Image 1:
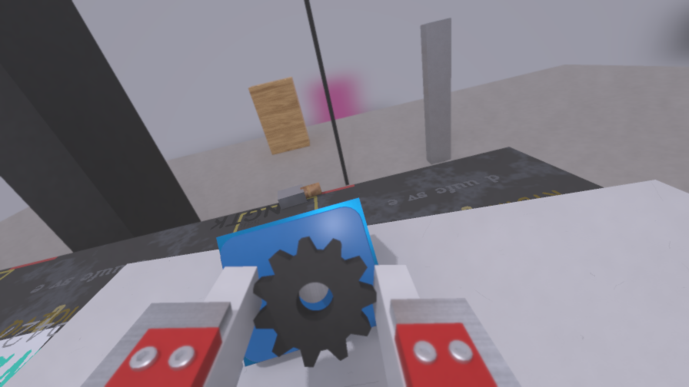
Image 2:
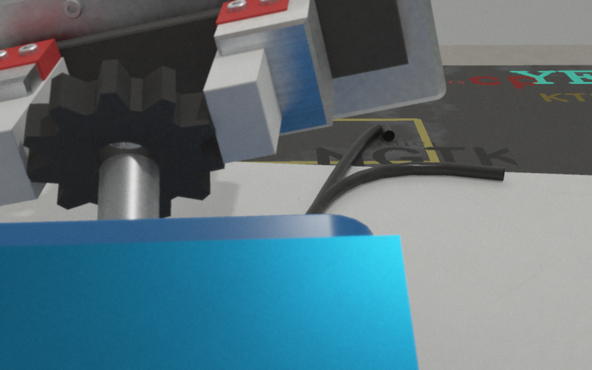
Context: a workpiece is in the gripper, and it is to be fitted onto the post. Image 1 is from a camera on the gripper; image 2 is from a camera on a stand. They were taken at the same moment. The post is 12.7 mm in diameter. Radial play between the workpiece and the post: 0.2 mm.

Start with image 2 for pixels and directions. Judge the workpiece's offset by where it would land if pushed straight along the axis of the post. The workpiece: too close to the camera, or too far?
Too far
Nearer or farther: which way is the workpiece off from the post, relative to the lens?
Farther
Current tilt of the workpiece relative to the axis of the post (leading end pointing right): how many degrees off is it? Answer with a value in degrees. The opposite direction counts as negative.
0
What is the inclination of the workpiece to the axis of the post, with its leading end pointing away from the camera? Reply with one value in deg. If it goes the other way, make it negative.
-3
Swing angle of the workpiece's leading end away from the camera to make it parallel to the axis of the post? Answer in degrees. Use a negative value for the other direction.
3
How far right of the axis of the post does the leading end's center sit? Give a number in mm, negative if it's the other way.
-1.1
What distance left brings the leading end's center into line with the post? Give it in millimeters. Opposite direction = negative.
-1.1
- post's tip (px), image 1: (312, 286)
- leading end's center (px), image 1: (316, 292)
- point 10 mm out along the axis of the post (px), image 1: (310, 293)
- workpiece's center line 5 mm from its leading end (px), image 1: (315, 297)
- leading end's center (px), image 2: (124, 162)
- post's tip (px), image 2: (129, 171)
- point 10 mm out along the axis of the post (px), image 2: (130, 135)
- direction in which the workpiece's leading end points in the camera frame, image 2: [0.06, 0.78, -0.62]
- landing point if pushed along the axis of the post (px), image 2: (124, 176)
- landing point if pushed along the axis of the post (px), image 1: (316, 290)
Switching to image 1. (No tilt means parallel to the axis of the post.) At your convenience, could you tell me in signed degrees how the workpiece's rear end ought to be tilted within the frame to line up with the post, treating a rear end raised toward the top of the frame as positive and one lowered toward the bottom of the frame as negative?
+3°
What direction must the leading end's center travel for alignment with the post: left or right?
left
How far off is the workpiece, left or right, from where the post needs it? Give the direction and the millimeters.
1.7 mm right
